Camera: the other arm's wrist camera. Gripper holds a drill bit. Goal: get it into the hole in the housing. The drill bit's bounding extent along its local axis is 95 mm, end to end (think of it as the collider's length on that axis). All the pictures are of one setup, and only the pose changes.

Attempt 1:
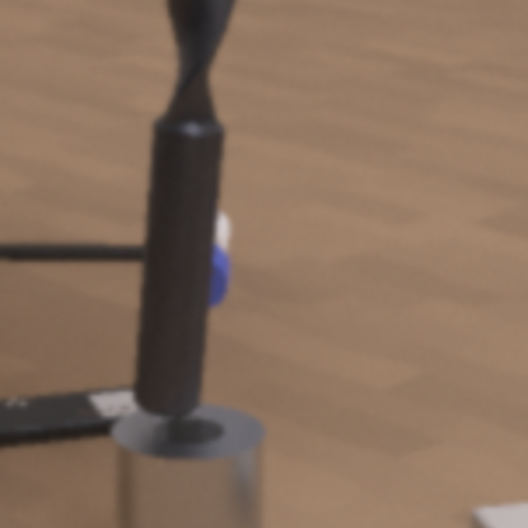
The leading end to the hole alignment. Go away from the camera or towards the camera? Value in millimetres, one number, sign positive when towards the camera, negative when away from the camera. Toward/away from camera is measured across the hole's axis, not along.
3

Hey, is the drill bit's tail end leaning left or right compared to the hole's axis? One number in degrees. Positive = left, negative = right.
-4.8

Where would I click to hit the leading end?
(166, 408)

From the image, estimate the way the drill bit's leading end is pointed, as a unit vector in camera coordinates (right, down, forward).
[-0.10, 0.89, 0.45]

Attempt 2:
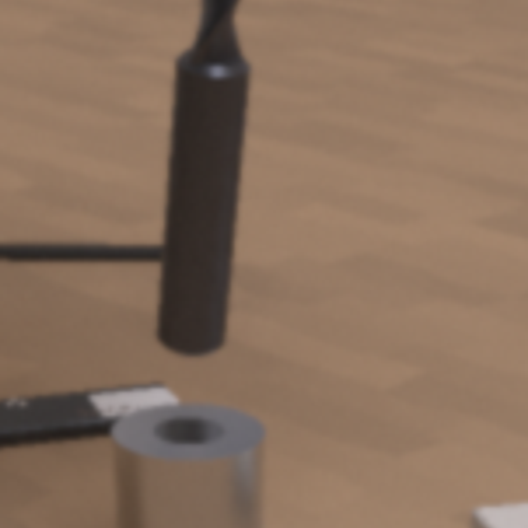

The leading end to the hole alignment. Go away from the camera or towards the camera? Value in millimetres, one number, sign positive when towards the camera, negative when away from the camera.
3

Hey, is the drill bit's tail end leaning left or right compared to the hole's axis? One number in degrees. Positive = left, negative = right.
-4.3

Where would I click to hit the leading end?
(190, 343)

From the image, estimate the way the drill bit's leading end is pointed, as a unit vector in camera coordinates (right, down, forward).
[-0.10, 0.81, 0.58]
